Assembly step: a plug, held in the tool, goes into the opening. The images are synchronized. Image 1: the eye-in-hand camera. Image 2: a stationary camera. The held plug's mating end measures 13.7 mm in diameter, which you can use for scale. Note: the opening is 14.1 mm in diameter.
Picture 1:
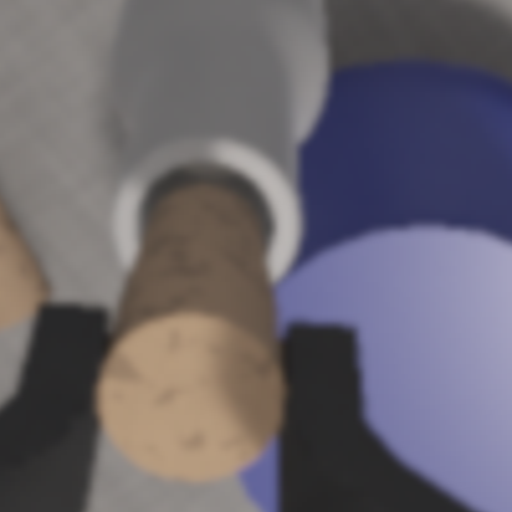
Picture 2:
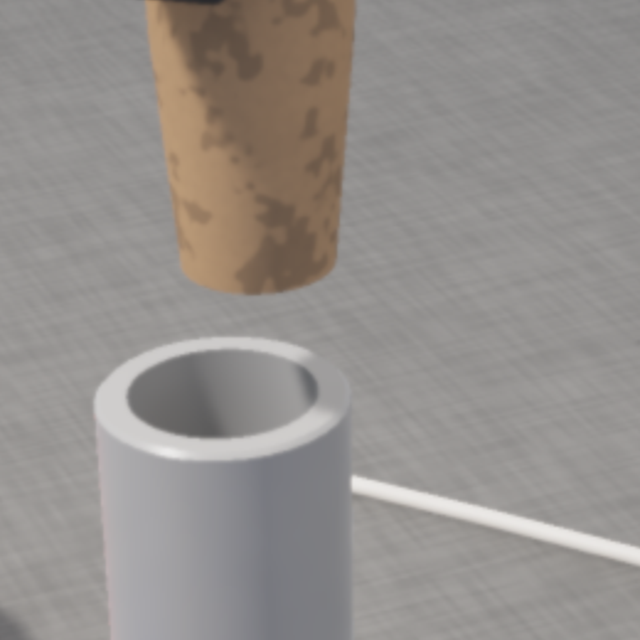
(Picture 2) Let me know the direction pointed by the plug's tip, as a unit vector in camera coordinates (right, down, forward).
[0.04, 0.80, 0.60]
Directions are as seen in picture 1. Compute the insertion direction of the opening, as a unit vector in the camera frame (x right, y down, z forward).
[0.03, -0.41, 0.91]
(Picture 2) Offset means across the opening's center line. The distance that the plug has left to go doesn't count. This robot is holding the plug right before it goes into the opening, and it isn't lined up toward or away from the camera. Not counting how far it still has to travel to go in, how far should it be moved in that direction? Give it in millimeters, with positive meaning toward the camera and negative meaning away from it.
-1.2 mm
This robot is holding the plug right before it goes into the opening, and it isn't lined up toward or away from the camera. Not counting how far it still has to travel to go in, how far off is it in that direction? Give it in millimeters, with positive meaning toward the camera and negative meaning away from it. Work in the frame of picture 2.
+1.2 mm
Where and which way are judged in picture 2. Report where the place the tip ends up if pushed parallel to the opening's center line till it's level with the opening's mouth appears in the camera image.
[263, 398]
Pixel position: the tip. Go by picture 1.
[203, 239]
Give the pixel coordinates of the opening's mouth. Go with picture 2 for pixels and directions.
[222, 392]
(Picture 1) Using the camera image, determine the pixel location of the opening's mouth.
[205, 227]
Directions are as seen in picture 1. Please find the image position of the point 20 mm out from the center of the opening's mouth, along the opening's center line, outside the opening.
[197, 311]
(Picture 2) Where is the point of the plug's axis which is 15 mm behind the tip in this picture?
[252, 52]
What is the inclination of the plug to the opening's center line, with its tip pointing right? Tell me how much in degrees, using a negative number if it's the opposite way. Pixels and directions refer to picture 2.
0
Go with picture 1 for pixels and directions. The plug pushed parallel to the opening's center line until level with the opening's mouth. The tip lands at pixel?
[207, 197]
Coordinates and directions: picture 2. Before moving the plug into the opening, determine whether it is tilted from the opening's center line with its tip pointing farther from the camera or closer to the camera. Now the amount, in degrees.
0°
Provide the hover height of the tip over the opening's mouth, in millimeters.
10.8 mm
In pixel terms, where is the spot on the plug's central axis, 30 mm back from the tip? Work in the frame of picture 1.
[192, 383]
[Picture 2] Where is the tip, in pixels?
[258, 260]
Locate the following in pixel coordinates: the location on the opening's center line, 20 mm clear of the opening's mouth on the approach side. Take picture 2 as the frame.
[211, 130]
